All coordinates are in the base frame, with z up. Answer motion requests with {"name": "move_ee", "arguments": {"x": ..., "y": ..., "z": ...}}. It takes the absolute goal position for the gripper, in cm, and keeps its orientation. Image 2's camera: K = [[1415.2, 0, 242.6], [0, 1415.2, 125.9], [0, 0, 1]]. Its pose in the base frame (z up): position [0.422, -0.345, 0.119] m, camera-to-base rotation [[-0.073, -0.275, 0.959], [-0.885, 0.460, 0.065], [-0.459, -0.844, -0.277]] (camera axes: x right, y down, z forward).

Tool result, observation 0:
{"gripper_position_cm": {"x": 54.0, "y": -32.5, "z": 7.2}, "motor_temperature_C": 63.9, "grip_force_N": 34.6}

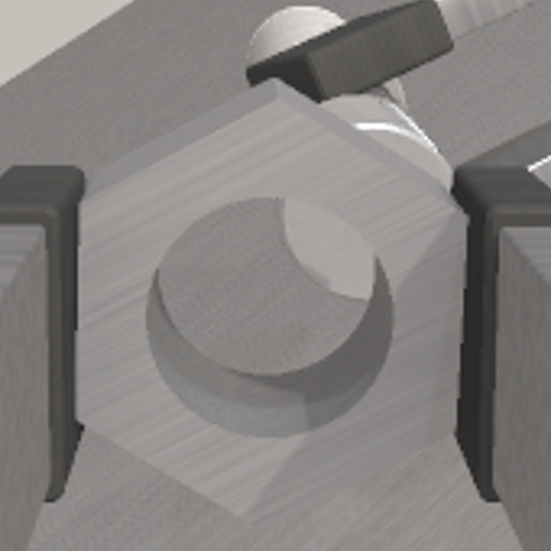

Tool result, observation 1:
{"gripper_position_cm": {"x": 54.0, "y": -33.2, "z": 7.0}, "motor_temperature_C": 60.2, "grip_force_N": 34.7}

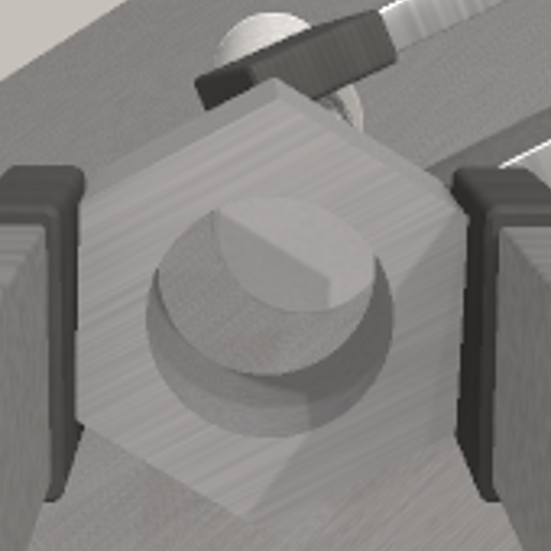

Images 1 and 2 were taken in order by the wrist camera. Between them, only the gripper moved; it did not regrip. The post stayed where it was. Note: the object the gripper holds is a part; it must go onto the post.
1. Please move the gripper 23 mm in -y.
{"name": "move_ee", "arguments": {"x": 54.0, "y": -35.5, "z": 7.0}}
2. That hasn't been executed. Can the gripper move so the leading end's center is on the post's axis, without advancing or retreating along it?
{"name": "move_ee", "arguments": {"x": 54.0, "y": -33.6, "z": 6.9}}
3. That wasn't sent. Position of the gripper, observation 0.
{"x": 54.0, "y": -32.5, "z": 7.2}
